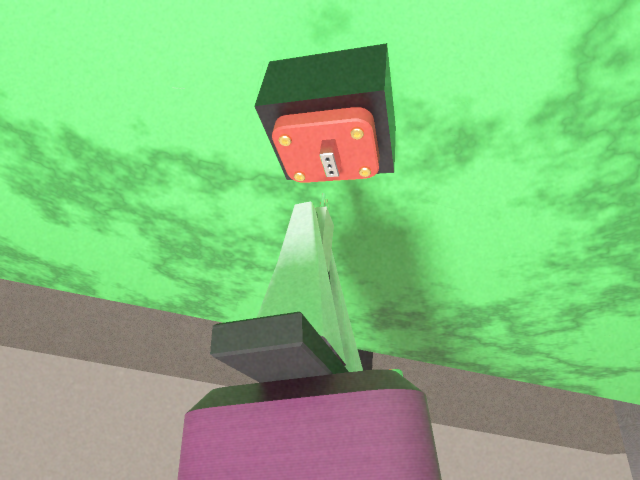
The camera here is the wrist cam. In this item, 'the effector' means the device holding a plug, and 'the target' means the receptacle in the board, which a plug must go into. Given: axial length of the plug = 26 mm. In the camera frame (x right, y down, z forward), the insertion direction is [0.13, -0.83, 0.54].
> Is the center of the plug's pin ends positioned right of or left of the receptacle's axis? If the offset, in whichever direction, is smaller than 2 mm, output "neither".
neither
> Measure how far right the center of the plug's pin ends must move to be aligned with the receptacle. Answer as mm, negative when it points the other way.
-0.6
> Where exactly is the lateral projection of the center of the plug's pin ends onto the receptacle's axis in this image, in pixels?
[324, 198]
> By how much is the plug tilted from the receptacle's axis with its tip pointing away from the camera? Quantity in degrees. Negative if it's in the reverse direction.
-4
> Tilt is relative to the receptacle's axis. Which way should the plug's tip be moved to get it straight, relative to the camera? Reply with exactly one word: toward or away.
away
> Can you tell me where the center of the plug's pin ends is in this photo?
[326, 200]
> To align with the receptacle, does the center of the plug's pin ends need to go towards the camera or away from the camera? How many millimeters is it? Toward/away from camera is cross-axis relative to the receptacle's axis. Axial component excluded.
Towards, 0.8 mm
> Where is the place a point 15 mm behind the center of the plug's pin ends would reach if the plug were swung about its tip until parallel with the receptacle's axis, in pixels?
[320, 235]
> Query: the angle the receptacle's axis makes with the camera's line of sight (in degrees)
47 deg
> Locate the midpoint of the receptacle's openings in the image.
[329, 166]
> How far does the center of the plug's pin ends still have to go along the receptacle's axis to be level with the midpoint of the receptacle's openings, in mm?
15.5 mm
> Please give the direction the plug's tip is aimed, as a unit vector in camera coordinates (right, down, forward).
[0.11, -0.87, 0.49]
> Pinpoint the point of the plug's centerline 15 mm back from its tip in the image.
[321, 236]
